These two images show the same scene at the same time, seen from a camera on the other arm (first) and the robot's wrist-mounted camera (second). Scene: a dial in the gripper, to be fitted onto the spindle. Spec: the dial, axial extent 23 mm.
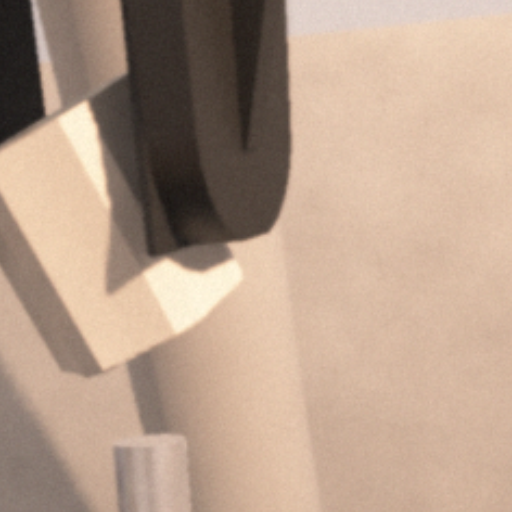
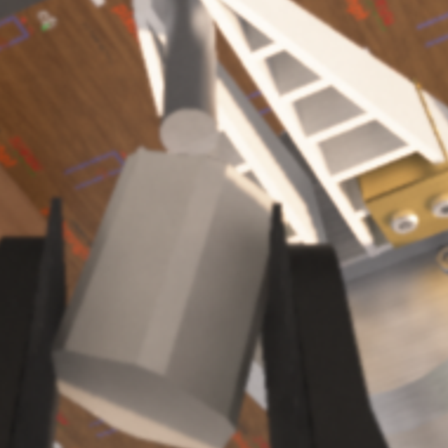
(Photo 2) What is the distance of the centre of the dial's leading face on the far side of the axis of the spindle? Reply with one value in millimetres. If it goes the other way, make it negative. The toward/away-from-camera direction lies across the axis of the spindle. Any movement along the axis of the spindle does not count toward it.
0.1

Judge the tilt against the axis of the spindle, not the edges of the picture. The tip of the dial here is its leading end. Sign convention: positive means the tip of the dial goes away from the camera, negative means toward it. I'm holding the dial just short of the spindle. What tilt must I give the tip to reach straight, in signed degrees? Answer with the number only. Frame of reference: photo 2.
20
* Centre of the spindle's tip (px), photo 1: [148, 440]
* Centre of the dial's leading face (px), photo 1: [151, 325]
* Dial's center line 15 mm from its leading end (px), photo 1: [78, 194]
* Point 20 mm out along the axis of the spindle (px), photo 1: [133, 245]
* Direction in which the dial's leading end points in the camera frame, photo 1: [0.50, 0.82, 0.29]
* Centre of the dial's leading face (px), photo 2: [201, 200]
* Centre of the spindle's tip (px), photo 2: [189, 133]
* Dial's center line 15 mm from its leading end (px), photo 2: [160, 327]
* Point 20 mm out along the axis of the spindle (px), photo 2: [189, 252]
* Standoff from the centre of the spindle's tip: 11.9 mm
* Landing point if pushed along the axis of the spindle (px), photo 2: [200, 134]
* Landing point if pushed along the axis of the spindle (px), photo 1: [160, 440]

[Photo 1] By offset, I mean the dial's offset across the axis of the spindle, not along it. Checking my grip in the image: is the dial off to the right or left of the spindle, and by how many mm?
Right, 1.2 mm
